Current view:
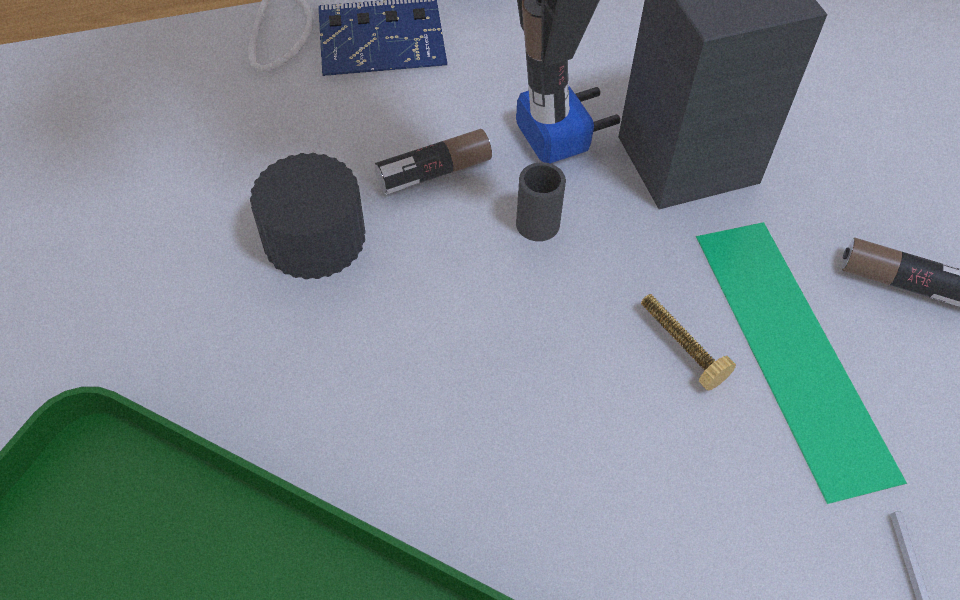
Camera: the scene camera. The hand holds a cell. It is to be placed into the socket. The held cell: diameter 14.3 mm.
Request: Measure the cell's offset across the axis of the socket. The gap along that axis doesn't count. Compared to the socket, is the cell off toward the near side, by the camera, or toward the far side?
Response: Toward the far side, 1.6 mm.
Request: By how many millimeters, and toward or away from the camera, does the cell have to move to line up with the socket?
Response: 1.6 mm toward the camera.
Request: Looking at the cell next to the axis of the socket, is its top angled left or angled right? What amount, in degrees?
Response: 6° left
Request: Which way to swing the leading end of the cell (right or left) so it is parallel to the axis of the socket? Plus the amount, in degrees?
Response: 6° left
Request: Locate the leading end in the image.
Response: (549, 110)
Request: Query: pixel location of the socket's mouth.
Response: (542, 179)
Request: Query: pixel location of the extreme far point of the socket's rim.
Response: (543, 165)
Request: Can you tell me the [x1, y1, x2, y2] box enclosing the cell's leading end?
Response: [530, 96, 569, 124]
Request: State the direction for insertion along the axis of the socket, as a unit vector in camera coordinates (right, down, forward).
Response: [-0.01, 0.56, 0.83]
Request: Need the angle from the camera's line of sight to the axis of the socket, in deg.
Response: 41
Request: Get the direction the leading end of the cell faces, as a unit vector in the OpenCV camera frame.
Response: [0.11, 0.53, 0.84]
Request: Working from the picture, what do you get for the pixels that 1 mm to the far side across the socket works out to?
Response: 1.9
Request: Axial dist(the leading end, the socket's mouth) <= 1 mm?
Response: no
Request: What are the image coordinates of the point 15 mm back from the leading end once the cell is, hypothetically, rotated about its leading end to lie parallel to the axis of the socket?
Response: (552, 79)
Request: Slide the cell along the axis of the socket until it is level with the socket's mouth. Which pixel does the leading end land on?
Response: (543, 176)
